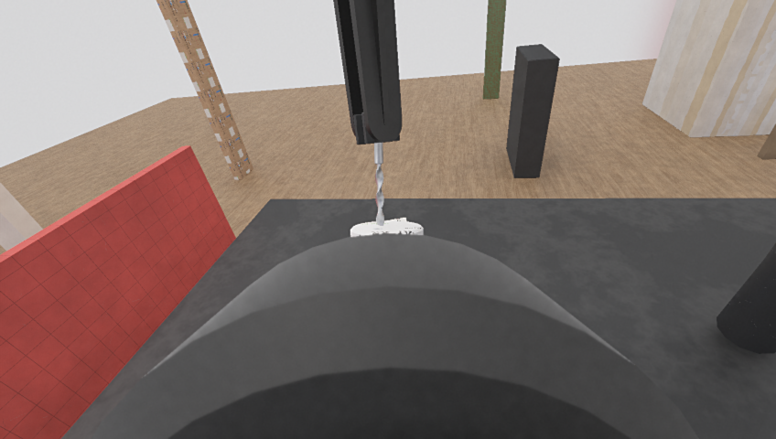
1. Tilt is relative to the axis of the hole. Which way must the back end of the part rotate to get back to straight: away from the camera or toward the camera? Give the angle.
Away from the camera, 6°
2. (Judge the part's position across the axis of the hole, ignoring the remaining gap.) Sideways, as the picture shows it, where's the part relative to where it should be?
Too far right
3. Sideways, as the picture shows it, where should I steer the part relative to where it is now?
Further left
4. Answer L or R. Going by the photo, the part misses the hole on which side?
R
